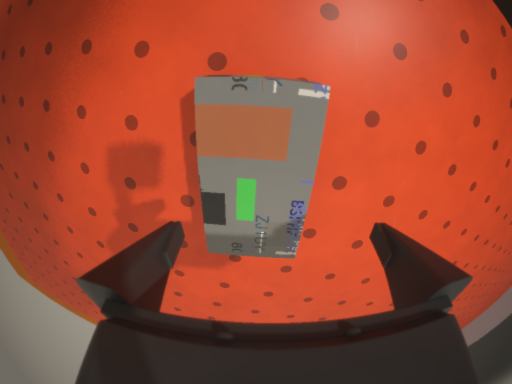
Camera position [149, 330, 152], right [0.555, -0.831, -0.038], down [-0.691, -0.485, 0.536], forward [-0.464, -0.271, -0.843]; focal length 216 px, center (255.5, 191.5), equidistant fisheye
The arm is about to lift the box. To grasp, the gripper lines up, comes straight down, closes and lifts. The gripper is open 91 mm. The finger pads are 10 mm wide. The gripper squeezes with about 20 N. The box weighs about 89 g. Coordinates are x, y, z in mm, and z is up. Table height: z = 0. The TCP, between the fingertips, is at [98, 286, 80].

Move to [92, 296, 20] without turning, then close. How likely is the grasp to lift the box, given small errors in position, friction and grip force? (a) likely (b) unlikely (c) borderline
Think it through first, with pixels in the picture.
Open fingertips: [193, 170] and [322, 171]
Their height above the table: 20 mm
Way in: clear.
The fingers overlap it by 20 mm from their tips.
Width at the pads: 69 mm
Once gripped, the pads press on it head-on.
Weight: about 89 g
Center of mass: [256, 172], 2 mm horizontally from the middle of where it's gripped
The pads can hold that.
Answer: a

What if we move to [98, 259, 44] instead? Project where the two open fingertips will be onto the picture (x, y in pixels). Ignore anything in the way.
[238, 209] and [373, 209]

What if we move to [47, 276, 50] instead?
[183, 247] and [308, 251]

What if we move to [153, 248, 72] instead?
[320, 176] and [459, 182]

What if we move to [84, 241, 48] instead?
[251, 238] and [374, 236]

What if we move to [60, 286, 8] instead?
[193, 197] and [302, 199]

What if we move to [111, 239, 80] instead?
[278, 254] and [423, 245]

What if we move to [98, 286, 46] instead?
[200, 190] and [350, 191]

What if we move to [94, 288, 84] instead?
[174, 235] and [365, 237]
